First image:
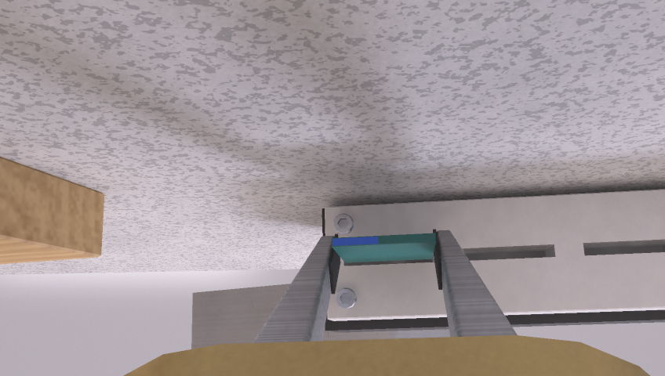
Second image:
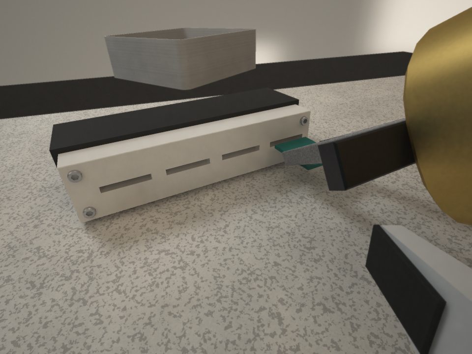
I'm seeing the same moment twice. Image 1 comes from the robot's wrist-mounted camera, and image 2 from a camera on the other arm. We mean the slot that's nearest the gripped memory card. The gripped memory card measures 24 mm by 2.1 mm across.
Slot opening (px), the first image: (388, 257)
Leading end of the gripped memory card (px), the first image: (388, 257)
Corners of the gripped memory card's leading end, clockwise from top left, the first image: (345, 255), (431, 251), (431, 259), (345, 262)
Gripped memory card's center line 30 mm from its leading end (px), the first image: (383, 241)
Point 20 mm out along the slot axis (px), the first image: (385, 248)
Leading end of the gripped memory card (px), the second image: (290, 142)
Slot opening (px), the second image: (286, 140)
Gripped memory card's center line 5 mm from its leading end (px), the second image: (295, 145)
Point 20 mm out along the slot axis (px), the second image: (306, 152)
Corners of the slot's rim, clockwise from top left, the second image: (270, 142), (302, 133), (301, 138), (269, 147)
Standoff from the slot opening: 3.9 mm
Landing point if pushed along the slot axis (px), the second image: (286, 139)
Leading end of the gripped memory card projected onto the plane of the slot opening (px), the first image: (388, 259)
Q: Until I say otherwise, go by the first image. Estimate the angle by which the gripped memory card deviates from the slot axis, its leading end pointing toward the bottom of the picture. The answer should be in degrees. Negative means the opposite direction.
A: 0.0
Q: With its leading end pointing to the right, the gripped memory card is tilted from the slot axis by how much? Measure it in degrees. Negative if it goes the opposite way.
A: -0.1
